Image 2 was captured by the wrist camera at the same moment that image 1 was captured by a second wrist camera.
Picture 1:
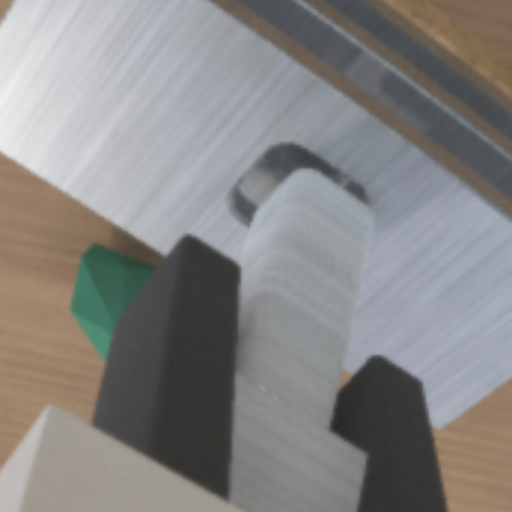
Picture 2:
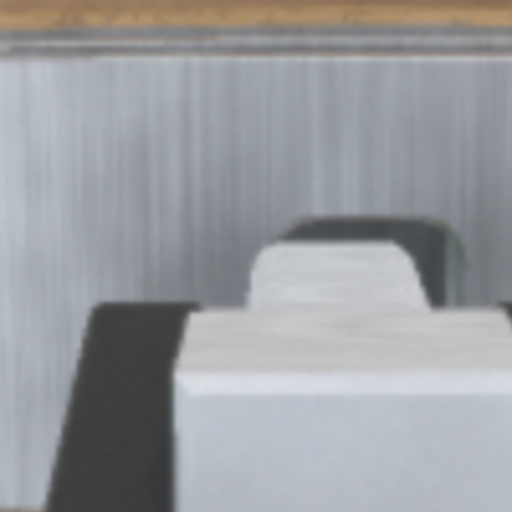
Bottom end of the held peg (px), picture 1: (314, 218)
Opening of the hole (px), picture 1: (297, 202)
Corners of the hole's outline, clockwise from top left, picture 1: (284, 136), (376, 199), (309, 263), (221, 205)
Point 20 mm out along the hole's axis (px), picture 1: (274, 291)
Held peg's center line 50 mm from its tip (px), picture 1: (236, 489)
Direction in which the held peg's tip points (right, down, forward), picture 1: [0.20, -0.69, 0.70]
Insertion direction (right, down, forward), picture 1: [0.17, -0.68, 0.71]
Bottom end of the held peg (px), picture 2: (333, 323)
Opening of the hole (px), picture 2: (367, 312)
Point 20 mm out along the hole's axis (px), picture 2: (372, 370)
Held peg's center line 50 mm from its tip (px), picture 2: (350, 486)
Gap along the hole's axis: 1.8 mm
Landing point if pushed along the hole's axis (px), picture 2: (333, 318)
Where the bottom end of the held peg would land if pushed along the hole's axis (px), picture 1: (316, 211)
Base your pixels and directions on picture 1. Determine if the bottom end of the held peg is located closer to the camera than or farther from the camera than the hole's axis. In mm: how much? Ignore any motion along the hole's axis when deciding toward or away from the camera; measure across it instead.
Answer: Farther, 0.7 mm
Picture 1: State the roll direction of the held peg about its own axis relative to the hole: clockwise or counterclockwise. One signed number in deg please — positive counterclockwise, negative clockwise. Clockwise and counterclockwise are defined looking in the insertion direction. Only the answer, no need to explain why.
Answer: 0
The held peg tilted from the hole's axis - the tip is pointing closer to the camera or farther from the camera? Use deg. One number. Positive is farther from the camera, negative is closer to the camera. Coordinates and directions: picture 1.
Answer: -1
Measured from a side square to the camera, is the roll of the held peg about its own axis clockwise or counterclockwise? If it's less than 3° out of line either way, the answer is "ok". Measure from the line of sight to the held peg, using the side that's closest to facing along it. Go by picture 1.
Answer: Clockwise
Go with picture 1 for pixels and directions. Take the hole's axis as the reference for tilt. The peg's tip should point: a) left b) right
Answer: a
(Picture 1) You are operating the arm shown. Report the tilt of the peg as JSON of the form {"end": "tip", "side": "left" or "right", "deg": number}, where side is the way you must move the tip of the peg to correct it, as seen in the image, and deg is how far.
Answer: {"end": "tip", "side": "left", "deg": 2}
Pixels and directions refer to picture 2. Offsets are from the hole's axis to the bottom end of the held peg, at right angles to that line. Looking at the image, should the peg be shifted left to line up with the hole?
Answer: No
